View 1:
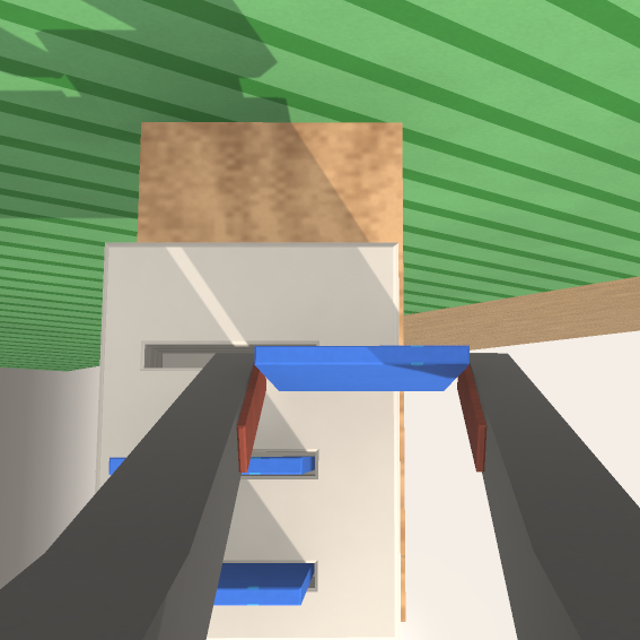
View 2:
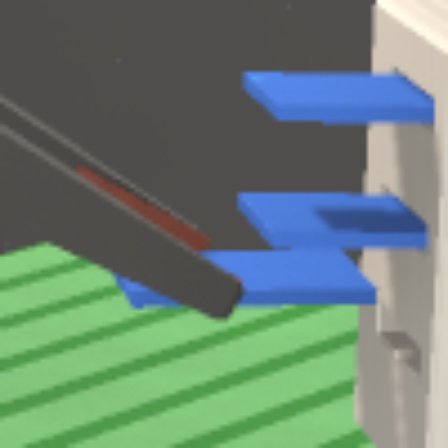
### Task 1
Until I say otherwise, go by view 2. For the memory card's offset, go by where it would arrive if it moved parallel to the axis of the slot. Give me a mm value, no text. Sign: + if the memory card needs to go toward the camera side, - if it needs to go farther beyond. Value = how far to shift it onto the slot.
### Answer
17.9
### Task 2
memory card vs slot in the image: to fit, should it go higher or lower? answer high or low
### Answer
low
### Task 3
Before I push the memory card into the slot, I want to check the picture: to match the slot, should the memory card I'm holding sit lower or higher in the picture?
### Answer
lower
